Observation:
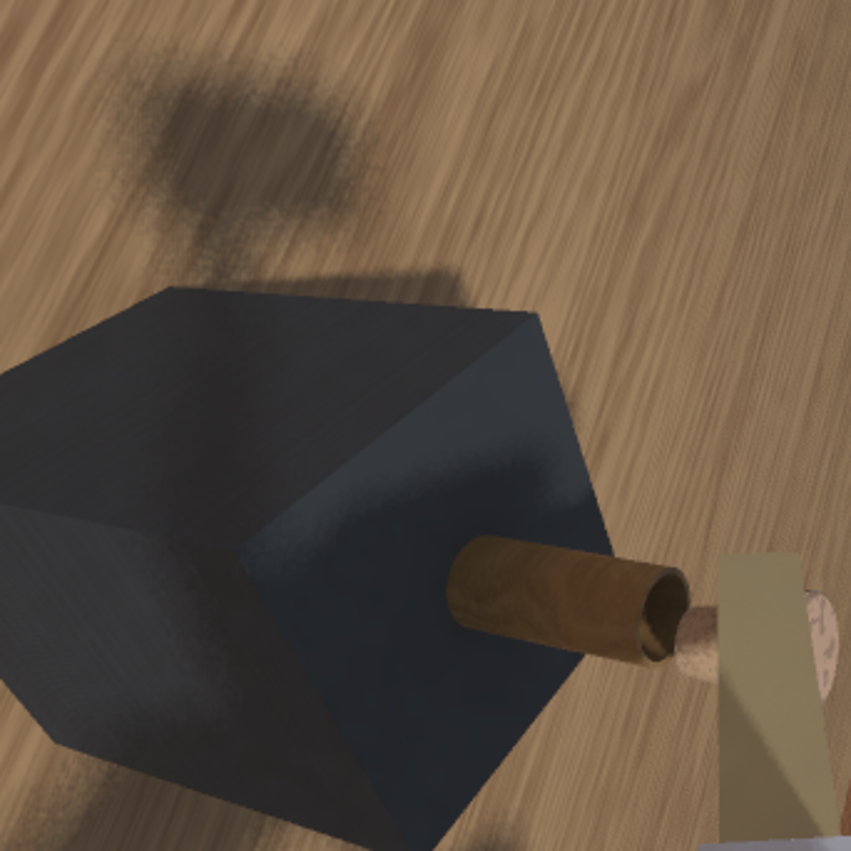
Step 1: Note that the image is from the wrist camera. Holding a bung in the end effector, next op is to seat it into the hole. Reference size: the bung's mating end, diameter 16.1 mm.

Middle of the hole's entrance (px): (664, 617)
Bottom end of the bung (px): (693, 641)
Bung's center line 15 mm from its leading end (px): (765, 648)
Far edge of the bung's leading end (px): (710, 644)
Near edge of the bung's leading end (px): (675, 638)
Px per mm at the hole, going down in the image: 5.3
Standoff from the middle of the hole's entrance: 7 mm
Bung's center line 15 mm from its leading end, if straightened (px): (765, 656)
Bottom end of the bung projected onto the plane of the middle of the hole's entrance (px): (661, 635)
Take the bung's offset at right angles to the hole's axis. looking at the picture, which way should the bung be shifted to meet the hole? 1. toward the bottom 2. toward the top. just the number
2
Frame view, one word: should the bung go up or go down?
up
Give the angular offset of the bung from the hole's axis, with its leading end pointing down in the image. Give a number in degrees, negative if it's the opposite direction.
5
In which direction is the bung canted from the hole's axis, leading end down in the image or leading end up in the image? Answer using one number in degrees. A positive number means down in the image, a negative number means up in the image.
5
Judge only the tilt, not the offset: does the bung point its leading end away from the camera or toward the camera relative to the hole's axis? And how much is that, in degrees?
3° away
